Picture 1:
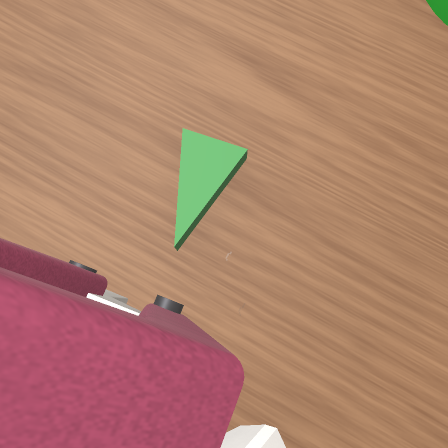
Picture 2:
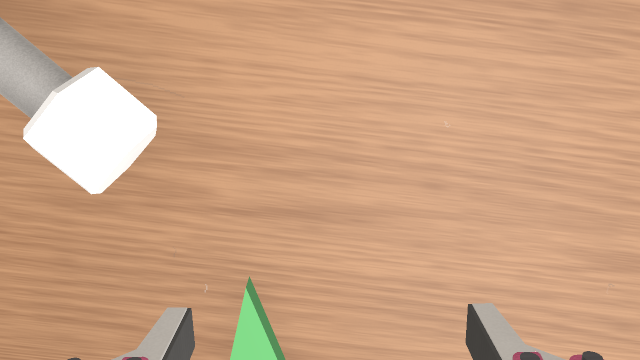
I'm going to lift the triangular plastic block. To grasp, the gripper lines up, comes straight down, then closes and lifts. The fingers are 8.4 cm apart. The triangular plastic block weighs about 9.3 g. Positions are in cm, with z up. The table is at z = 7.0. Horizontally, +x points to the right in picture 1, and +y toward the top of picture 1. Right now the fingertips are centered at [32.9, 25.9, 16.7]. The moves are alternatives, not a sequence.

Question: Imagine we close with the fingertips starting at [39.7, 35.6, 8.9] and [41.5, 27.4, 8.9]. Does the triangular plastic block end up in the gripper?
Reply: No

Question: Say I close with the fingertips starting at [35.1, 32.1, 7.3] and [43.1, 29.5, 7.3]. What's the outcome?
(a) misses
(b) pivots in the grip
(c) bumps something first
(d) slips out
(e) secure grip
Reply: e

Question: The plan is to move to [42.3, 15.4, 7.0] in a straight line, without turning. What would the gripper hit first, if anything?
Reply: The dumbbell
